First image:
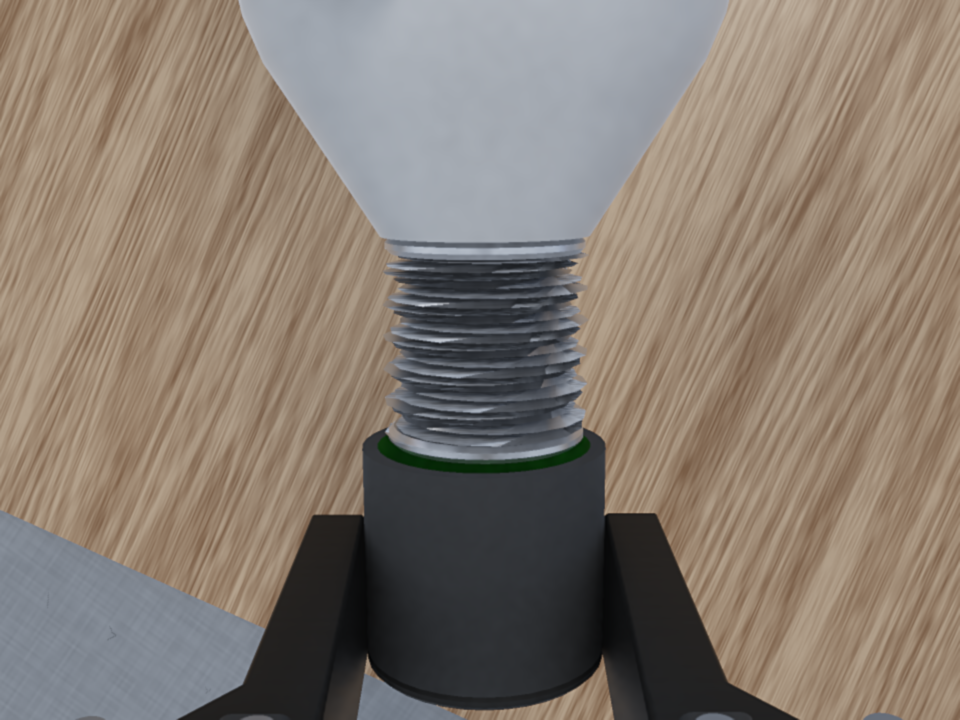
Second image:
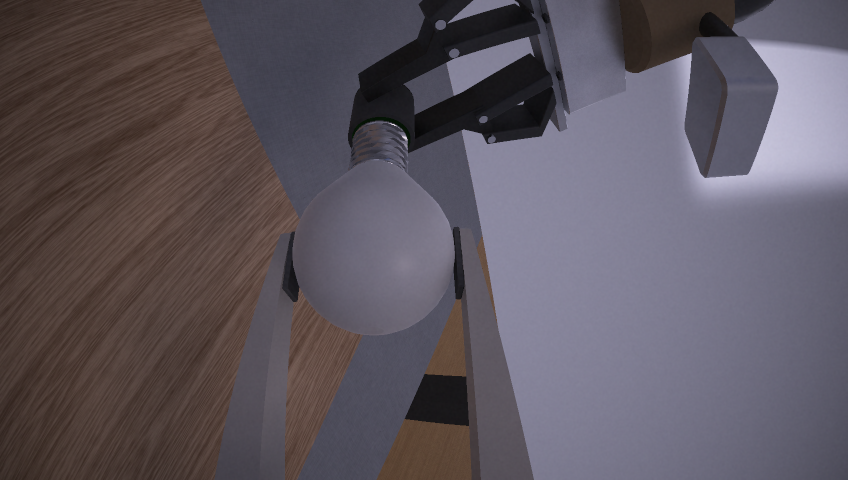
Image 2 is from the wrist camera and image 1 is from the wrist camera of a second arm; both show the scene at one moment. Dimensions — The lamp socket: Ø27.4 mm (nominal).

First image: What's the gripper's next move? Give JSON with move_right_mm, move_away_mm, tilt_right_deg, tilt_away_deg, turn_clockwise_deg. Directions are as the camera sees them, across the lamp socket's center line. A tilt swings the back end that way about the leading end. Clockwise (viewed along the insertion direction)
{"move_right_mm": -0.3, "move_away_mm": -0.3, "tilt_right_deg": 0, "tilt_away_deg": 0, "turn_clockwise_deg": 0}
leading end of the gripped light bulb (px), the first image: x=485, y=438
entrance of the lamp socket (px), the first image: x=483, y=442
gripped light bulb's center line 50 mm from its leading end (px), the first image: x=484, y=34
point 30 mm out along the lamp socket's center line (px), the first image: x=482, y=207
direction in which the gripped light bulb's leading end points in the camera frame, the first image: [0.01, 0.98, 0.18]
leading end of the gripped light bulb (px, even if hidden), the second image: x=380, y=140
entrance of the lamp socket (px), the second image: x=381, y=139
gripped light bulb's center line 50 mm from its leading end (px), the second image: x=374, y=230
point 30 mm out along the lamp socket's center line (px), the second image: x=378, y=188
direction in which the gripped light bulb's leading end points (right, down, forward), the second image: [-0.03, -0.85, 0.52]
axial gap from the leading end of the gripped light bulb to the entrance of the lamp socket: 1 mm
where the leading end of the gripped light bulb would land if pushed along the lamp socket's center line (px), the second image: x=380, y=139
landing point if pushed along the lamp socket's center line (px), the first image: x=485, y=442
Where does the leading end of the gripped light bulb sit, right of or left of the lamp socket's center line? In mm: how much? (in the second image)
0 mm
